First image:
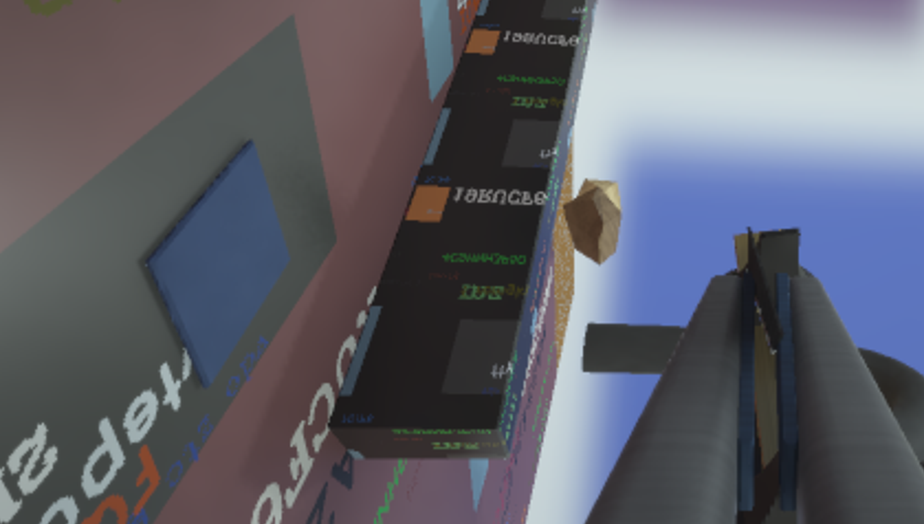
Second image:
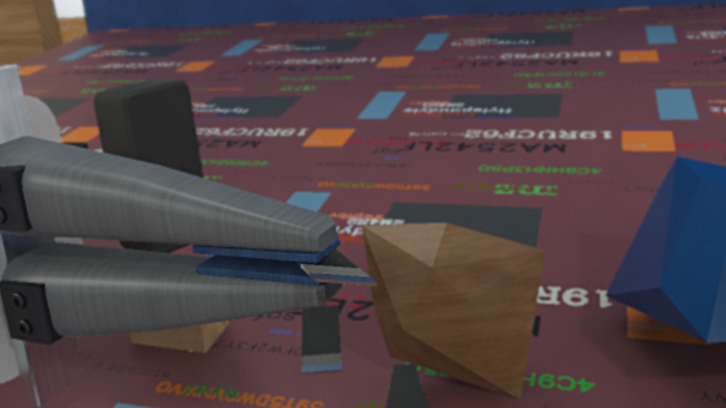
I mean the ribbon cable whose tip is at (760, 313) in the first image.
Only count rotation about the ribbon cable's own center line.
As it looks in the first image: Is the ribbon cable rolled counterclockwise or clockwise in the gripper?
counterclockwise
